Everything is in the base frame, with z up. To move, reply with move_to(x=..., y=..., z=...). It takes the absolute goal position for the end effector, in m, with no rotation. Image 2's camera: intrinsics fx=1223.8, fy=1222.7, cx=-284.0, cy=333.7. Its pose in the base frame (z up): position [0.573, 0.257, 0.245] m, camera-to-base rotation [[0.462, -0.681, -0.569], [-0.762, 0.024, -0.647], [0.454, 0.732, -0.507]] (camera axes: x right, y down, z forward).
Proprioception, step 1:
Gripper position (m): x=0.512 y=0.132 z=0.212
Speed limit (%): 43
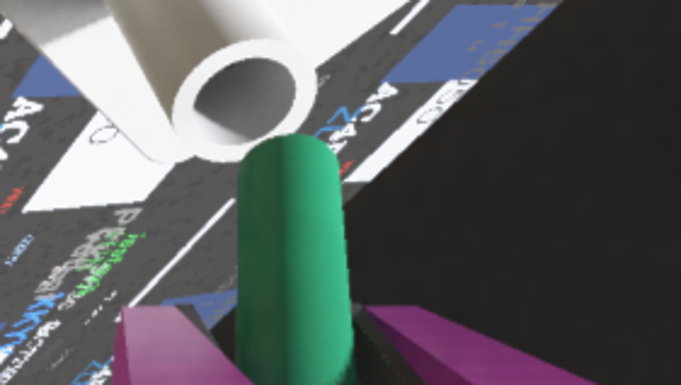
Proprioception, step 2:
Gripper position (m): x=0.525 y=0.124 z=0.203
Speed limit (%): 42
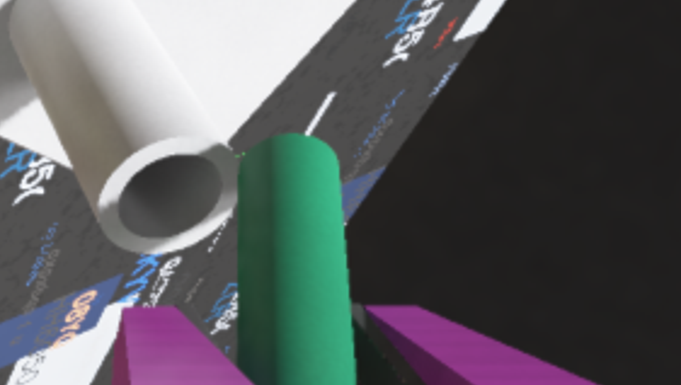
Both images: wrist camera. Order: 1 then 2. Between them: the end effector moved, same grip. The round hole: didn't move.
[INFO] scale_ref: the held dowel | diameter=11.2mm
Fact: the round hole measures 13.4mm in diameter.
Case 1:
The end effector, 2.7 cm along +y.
move_to(x=0.525, y=0.151, z=0.203)

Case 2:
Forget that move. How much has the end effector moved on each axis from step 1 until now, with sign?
x=0.013 y=-0.008 z=-0.009
